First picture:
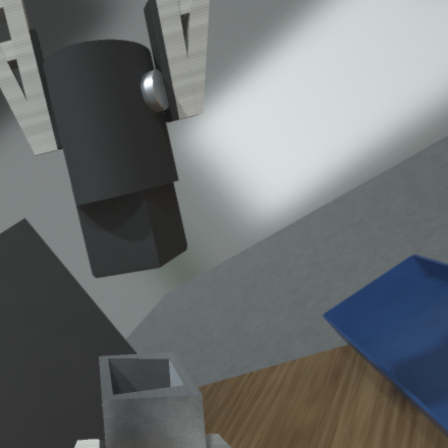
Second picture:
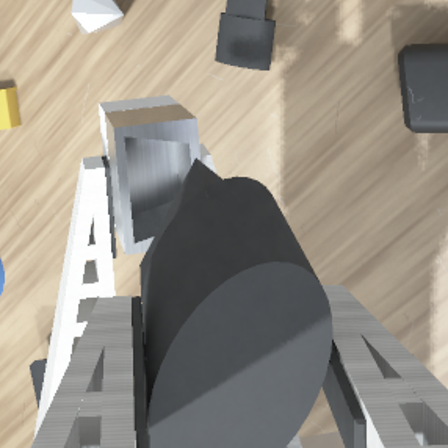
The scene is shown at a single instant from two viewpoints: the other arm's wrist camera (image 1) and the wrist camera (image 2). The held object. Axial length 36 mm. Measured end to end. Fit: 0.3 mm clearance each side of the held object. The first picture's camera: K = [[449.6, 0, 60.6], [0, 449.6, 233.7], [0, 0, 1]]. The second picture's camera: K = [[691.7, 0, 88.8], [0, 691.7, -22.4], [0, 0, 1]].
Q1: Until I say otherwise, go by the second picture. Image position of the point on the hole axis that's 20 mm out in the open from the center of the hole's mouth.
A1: (188,227)
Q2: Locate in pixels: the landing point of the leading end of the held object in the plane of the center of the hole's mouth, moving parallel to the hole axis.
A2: (171,185)
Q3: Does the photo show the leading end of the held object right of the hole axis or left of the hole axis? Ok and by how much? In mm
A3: 1.9 mm right
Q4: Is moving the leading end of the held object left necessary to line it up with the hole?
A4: Yes
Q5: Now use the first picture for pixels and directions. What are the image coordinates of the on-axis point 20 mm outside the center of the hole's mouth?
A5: (134,260)
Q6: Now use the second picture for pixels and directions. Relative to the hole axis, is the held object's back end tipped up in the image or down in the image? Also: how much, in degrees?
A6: 4° down
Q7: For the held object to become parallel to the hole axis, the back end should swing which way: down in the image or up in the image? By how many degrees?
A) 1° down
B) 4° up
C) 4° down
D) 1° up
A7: B
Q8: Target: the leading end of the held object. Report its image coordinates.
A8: (200,225)
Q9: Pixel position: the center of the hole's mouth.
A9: (161,186)
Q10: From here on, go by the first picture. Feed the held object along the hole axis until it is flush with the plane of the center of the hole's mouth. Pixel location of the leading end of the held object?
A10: (153,372)
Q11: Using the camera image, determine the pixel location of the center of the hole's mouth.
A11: (142,372)
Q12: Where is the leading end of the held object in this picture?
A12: (145,262)
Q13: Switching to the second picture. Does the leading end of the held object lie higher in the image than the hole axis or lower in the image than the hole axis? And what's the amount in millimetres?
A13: 0.0 mm
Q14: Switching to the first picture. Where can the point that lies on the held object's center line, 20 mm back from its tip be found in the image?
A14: (120,150)
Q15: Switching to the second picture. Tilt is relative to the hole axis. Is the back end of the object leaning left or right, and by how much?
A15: Left, 9°
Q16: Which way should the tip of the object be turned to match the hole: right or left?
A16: Left
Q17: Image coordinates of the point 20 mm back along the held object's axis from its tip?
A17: (218,296)
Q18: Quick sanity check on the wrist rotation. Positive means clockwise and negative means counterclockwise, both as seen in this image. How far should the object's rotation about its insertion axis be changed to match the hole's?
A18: -31°
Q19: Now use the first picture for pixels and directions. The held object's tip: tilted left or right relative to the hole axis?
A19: Right
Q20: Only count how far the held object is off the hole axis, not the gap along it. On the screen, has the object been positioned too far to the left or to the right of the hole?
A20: It has been positioned too far to the right.
